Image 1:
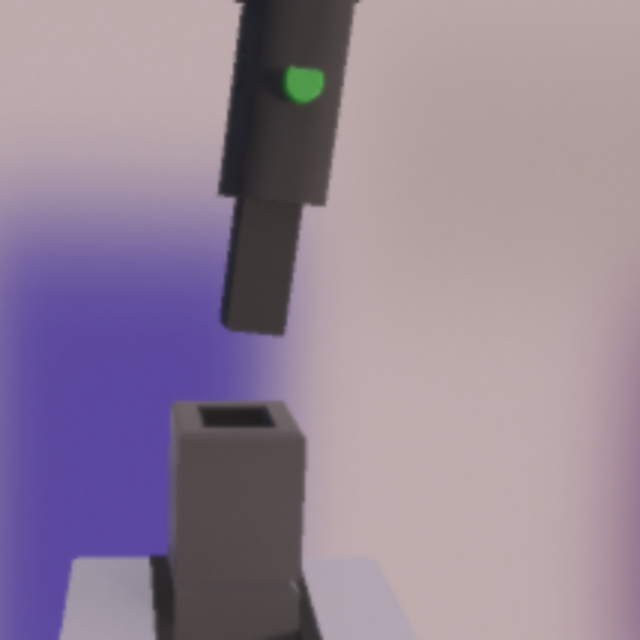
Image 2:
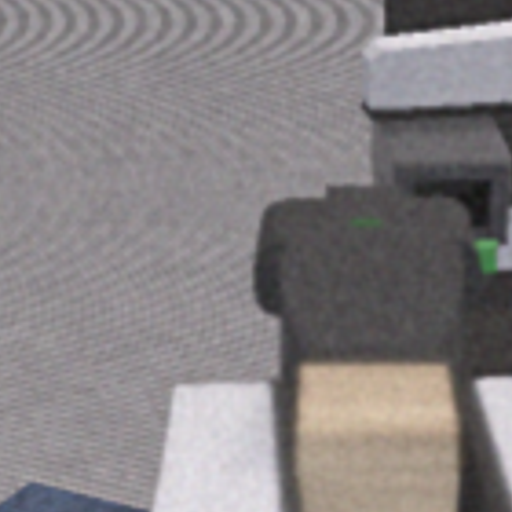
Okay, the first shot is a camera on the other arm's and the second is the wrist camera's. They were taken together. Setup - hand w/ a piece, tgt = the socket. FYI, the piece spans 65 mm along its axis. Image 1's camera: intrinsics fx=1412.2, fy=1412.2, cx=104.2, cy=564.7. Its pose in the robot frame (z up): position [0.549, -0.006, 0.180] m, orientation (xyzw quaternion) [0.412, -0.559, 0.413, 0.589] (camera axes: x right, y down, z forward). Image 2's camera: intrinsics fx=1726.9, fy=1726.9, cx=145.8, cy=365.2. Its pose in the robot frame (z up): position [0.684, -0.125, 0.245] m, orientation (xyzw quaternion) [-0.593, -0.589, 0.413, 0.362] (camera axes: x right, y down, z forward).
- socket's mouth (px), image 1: (235, 415)
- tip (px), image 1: (250, 329)
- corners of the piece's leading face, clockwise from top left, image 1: (218, 322), (273, 328), (284, 337), (226, 330)
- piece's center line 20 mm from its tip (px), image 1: (288, 53)
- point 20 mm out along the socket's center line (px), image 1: (244, 121)
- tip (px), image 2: (362, 207)
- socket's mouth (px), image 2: (451, 205)
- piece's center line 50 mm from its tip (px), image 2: (372, 393)
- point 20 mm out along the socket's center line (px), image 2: (481, 287)
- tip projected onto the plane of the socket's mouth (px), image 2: (358, 189)
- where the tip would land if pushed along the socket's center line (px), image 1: (248, 390)
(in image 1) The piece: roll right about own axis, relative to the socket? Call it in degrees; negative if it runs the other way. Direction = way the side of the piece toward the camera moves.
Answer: 0.3
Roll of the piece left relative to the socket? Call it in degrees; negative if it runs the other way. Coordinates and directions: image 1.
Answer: -0.3
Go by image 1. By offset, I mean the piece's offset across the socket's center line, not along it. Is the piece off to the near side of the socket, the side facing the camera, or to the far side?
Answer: far
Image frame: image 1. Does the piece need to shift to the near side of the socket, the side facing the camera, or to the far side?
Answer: near
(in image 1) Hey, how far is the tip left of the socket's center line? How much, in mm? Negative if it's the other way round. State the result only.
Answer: -0.9
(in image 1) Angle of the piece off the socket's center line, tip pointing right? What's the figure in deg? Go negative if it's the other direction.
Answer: -5.9
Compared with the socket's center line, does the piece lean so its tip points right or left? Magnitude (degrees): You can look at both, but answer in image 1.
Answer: left, 5.9°
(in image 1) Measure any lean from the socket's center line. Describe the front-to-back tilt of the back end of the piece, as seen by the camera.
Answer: Leaning away from the camera
